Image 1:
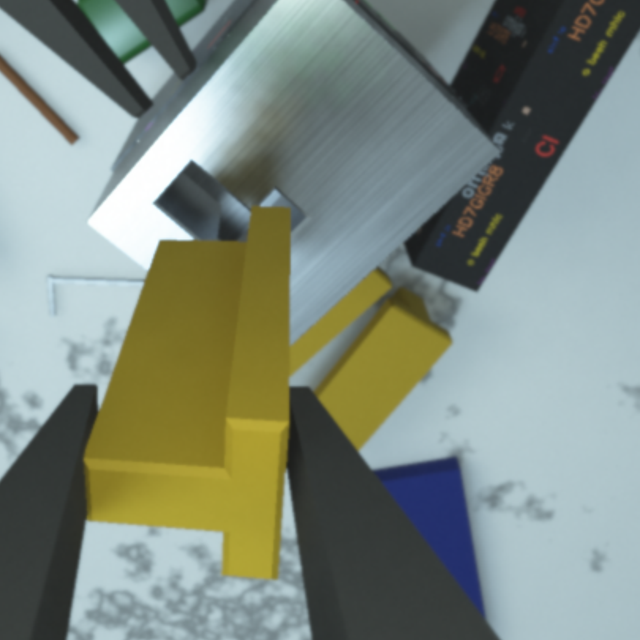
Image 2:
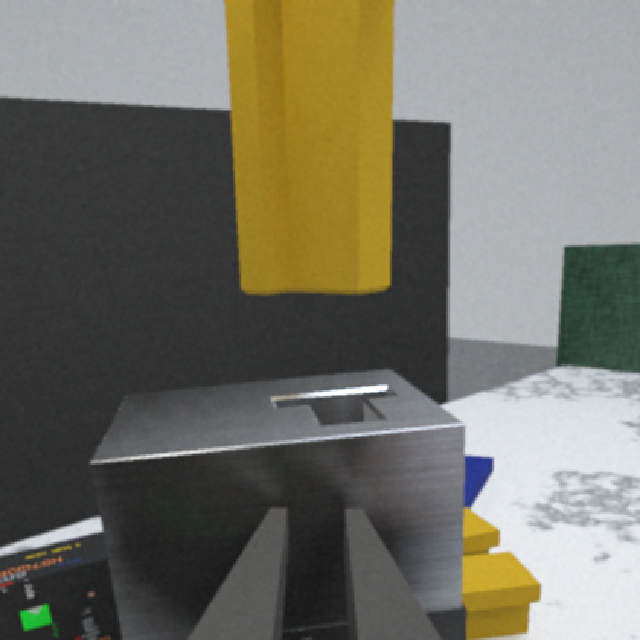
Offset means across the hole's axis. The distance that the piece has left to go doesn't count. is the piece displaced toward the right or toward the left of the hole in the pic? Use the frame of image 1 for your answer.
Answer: toward the right

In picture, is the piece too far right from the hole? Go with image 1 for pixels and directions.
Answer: Yes

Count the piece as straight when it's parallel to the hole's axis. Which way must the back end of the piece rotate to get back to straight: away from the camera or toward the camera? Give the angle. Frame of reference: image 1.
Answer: Toward the camera, 2°

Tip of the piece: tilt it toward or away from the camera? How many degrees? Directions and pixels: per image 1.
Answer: Away, 2°

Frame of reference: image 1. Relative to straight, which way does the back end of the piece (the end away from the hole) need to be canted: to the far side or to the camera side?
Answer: Camera side

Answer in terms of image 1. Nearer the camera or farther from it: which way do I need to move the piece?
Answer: Farther from it.

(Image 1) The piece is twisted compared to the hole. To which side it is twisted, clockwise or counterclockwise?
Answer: Counterclockwise
